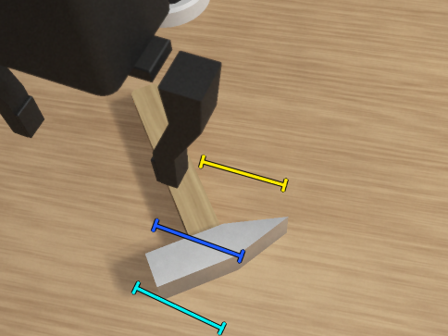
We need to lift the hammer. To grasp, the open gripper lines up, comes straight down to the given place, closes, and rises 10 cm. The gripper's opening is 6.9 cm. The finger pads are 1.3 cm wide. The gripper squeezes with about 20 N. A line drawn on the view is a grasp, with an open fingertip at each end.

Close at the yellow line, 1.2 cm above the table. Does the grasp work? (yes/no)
no
